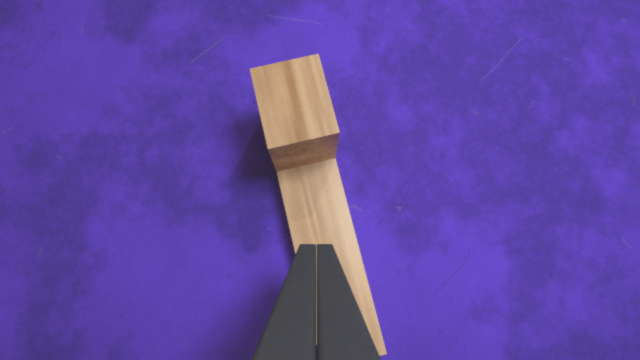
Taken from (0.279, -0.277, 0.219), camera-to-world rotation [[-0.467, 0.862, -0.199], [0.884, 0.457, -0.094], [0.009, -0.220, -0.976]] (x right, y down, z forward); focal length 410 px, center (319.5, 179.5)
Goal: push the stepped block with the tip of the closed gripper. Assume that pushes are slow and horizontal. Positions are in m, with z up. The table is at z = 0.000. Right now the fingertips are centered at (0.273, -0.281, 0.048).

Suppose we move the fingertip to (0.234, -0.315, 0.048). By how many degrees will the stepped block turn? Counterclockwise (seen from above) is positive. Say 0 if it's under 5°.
0

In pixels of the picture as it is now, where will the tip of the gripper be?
(288, 136)

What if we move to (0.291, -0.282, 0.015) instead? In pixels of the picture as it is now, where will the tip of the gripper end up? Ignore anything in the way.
(294, 290)

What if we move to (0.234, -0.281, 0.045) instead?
(357, 174)
